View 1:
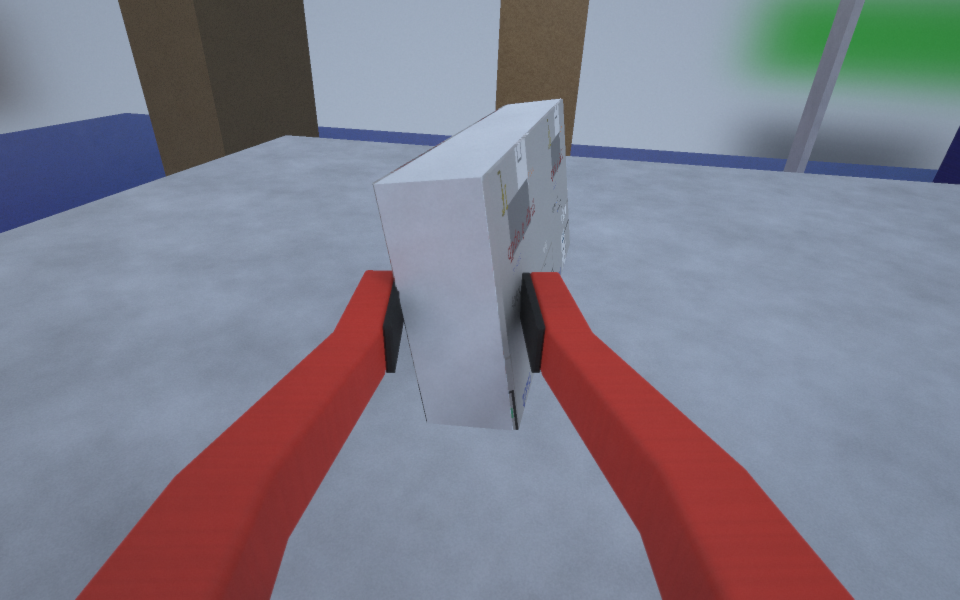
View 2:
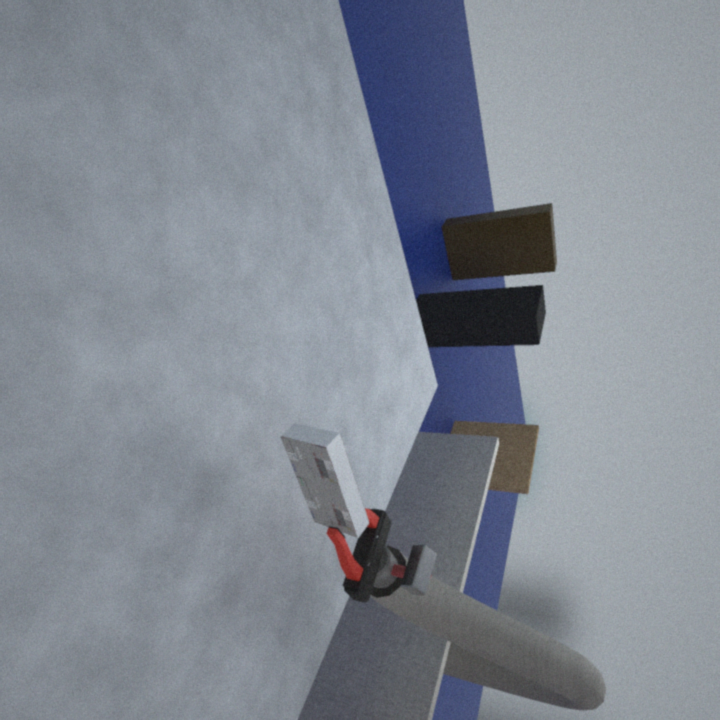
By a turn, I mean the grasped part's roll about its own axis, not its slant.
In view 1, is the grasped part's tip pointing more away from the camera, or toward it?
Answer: Away
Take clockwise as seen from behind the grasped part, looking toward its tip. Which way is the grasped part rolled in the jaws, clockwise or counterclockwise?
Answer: Counterclockwise
